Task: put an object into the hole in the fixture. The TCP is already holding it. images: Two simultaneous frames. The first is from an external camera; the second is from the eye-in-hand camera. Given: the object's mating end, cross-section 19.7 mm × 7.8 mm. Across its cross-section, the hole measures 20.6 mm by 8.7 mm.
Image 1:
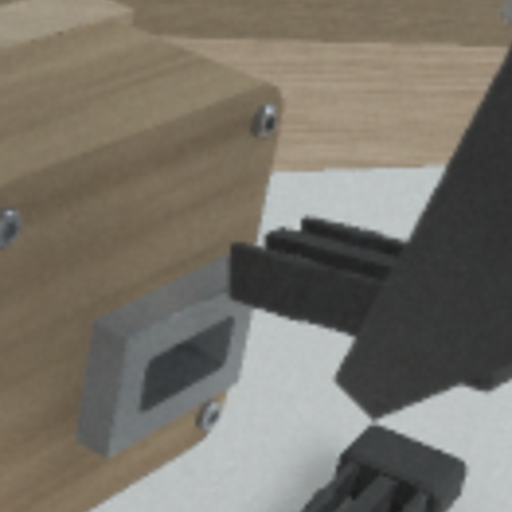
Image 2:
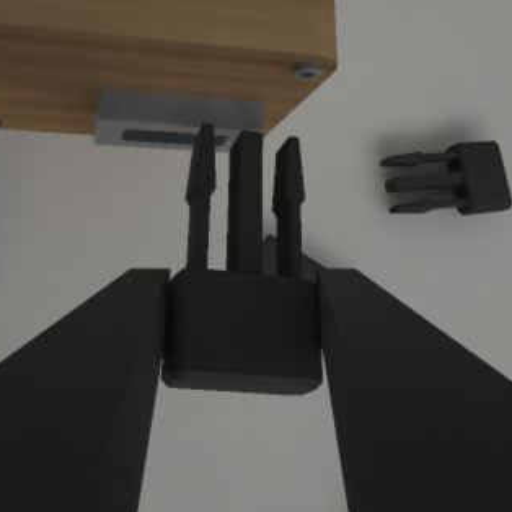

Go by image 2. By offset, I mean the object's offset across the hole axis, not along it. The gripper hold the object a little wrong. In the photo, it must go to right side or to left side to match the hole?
Left side
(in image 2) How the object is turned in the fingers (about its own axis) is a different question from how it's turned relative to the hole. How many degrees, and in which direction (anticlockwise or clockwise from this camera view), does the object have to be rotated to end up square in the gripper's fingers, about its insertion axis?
16°, anticlockwise
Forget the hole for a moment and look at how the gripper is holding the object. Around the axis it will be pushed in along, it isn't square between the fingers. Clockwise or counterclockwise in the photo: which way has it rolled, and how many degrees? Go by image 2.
clockwise, 16 degrees
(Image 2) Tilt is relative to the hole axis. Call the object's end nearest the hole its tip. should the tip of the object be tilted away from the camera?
no
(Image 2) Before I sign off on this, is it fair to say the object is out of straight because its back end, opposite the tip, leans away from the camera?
No
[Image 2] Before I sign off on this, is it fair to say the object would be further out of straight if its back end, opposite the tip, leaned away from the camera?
No
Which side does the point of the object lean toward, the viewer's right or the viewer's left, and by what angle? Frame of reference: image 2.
The viewer's right, 2°
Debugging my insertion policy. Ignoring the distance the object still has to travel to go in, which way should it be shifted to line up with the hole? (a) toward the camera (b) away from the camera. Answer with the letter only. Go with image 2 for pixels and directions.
b
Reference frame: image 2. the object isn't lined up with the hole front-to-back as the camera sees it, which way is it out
forward, toward the camera
